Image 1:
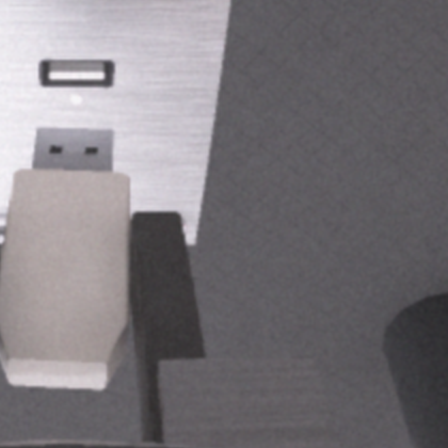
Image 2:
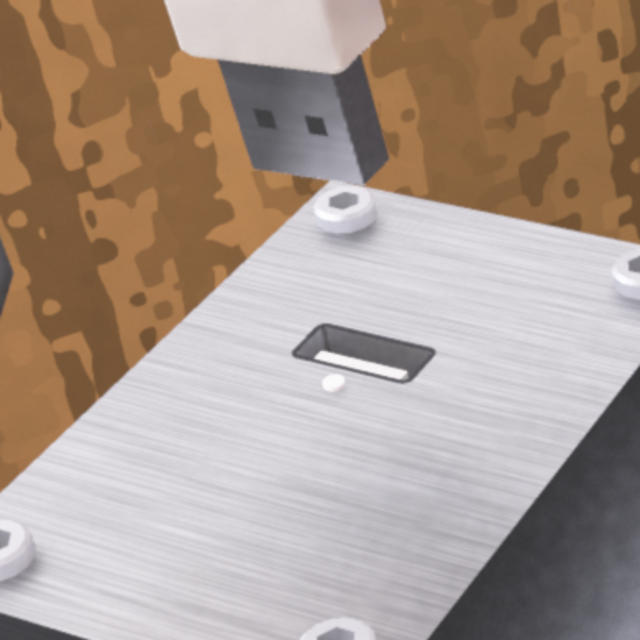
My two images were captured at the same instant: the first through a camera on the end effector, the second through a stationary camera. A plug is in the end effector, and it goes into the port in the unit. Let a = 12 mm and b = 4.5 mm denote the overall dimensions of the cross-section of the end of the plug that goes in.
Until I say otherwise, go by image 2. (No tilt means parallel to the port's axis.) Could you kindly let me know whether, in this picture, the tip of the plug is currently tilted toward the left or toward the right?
The tip is tilted toward the right.

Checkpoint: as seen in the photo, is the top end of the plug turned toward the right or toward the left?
left

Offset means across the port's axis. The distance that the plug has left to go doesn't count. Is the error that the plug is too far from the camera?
Yes
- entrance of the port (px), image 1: [76, 73]
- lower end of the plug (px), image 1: [75, 138]
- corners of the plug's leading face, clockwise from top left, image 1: [36, 125], [114, 128], [112, 150], [37, 148]
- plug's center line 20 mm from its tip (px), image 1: [68, 227]
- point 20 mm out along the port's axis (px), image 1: [78, 140]
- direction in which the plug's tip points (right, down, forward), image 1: [0.06, -0.71, 0.71]
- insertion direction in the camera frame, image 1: [0.00, -0.69, 0.73]
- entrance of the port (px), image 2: [363, 353]
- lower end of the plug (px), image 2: [321, 165]
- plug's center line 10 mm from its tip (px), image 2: [291, 64]
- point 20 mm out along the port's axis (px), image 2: [322, 170]
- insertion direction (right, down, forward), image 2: [0.05, 0.73, 0.68]
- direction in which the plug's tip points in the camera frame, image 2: [0.11, 0.72, 0.68]
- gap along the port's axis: 20.2 mm
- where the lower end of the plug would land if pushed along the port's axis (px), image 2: [362, 348]
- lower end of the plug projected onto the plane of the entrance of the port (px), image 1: [74, 70]
